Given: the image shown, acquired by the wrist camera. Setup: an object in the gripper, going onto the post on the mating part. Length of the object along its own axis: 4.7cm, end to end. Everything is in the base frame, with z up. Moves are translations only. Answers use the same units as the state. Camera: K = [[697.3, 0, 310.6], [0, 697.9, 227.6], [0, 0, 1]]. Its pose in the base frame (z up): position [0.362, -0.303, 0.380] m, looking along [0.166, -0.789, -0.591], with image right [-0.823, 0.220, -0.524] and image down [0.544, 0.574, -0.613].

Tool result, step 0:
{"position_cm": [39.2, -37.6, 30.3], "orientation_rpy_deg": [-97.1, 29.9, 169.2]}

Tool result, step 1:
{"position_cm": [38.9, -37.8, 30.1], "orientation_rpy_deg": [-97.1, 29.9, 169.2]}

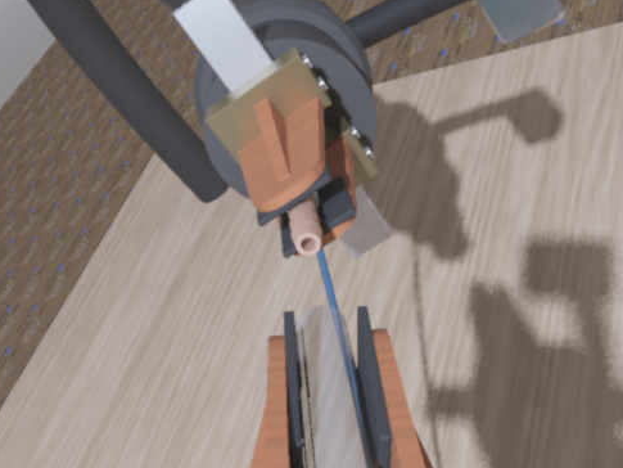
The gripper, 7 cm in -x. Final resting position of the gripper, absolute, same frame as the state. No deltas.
[31.9, -37.8, 30.1]
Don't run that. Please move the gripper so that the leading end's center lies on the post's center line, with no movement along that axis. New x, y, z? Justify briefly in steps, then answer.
Now at [38.9, -37.8, 30.1]
Move by [-0.2, -0.1, 0.3]
x: 38.9 - 0.2 = 38.7
y: -37.8 - 0.1 = -37.9
z: 30.1 + 0.3 = 30.4
So: [38.7, -37.9, 30.4]
